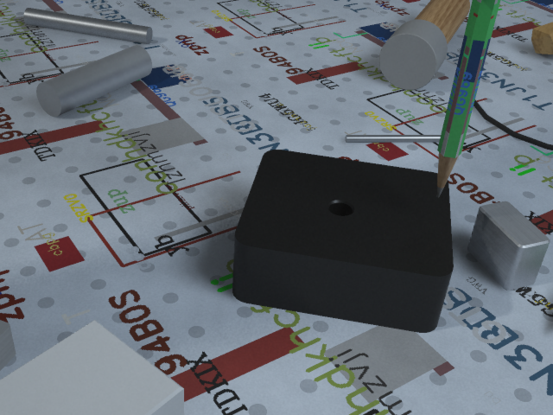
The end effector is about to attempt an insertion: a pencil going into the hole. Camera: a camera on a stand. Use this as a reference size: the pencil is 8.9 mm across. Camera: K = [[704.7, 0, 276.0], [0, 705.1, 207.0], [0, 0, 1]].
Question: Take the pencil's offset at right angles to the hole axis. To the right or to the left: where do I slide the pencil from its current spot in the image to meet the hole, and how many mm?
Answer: To the left, 36.5 mm
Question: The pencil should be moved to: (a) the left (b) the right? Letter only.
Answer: a
